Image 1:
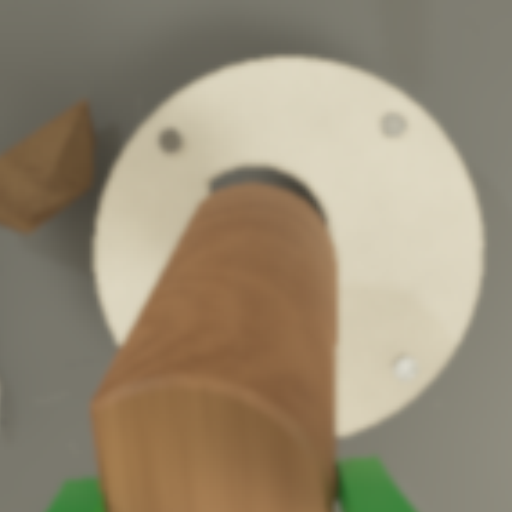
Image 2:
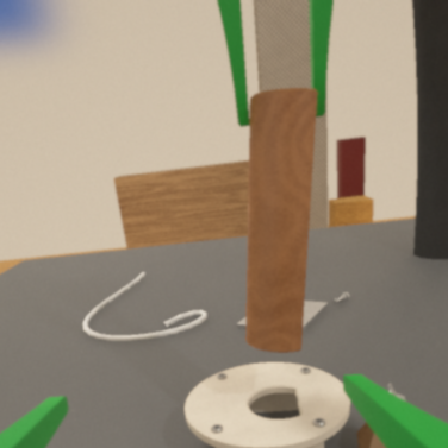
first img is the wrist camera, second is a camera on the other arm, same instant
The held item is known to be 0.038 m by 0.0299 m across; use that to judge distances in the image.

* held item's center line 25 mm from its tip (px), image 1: (245, 298)
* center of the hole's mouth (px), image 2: (279, 401)
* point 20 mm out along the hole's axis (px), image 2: (278, 372)
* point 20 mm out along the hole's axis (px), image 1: (258, 251)
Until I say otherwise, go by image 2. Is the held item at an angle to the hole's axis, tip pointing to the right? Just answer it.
no
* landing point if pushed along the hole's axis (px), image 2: (282, 400)
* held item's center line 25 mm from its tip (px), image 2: (281, 299)
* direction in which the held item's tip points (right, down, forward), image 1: [0.08, -0.35, 0.93]
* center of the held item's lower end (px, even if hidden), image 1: (253, 266)
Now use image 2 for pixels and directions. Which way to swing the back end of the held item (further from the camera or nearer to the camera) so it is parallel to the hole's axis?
nearer
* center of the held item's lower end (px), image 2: (279, 342)
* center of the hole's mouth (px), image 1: (255, 240)
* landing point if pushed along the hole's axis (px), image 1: (249, 242)
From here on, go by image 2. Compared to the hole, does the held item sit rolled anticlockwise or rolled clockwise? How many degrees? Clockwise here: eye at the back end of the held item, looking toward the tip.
0°
